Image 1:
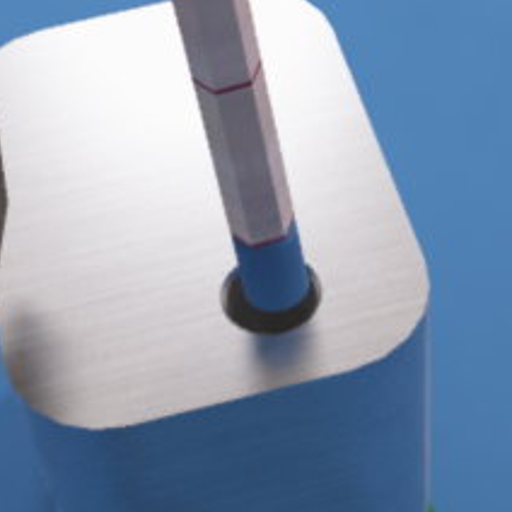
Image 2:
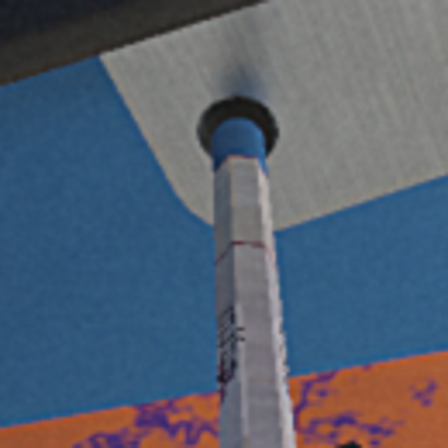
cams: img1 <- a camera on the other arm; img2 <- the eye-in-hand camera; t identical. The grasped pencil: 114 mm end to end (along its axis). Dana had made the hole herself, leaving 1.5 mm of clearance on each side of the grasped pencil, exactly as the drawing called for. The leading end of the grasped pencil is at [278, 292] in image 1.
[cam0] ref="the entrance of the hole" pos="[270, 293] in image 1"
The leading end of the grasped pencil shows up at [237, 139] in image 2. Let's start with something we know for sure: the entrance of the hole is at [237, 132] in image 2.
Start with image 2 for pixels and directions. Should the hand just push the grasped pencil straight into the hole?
No. Swing the grasped pencil's back end 3 deg left and 5 deg away from the camera, pivoting on its leading end. Then slide it straight in.
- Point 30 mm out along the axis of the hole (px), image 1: [248, 110]
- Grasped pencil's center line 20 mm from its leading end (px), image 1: [249, 166]
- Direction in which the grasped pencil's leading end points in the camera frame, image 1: [0.16, 0.68, 0.71]
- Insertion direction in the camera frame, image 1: [0.08, 0.64, 0.76]
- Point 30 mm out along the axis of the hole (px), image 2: [231, 261]
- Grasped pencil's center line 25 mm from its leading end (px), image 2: [243, 229]
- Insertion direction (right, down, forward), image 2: [0.00, -0.69, 0.72]
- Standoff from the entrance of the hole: 0.4 mm
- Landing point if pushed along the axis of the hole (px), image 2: [237, 137]
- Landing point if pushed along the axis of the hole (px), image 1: [278, 294]
